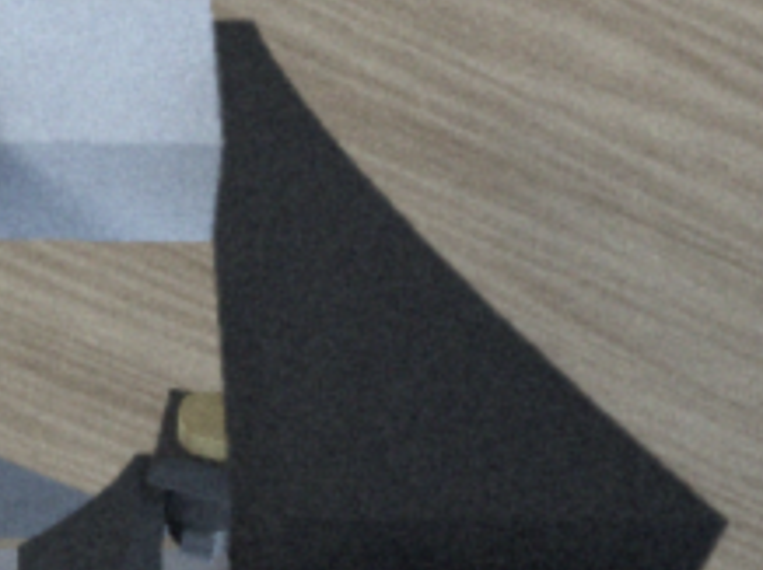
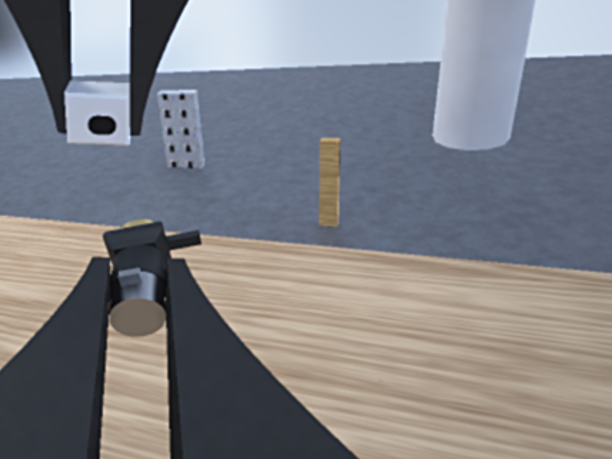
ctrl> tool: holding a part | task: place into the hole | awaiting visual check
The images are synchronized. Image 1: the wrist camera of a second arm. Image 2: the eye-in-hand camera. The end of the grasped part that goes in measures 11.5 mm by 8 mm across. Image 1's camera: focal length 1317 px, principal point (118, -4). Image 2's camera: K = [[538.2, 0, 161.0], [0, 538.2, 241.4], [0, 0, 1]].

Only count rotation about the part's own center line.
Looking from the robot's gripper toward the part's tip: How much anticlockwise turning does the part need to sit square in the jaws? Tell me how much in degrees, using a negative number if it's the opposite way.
-14.4
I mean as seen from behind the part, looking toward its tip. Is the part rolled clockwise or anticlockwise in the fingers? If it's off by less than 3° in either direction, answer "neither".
anticlockwise
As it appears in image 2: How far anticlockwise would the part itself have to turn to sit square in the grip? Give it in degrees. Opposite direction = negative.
-14.4
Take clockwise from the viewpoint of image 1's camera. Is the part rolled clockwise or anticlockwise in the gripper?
clockwise
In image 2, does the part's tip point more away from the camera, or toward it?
away
